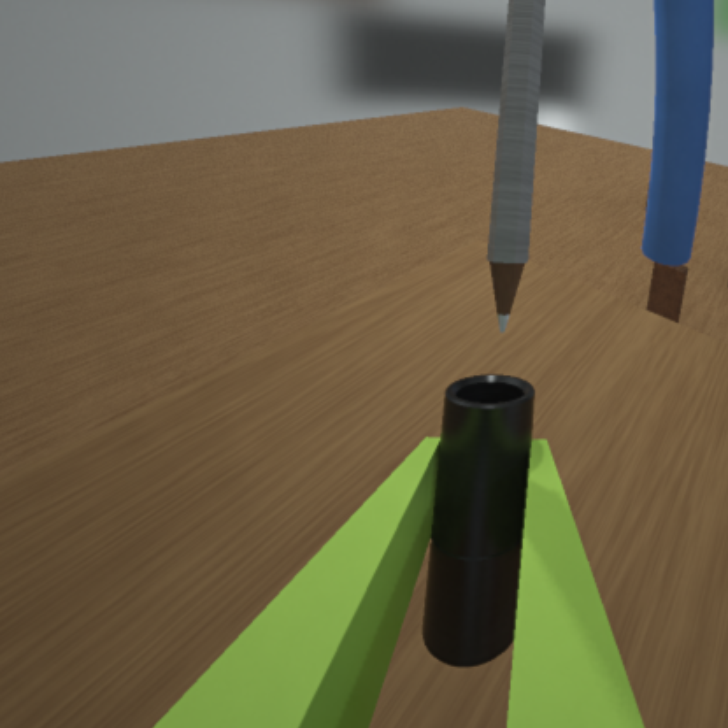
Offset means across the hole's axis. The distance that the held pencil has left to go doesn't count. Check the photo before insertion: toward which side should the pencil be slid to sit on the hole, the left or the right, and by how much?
The left, 1.5 mm
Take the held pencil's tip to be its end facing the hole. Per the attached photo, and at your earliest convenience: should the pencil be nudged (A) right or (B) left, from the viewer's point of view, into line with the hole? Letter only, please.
B
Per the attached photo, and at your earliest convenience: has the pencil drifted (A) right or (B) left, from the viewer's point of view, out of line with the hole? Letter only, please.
A
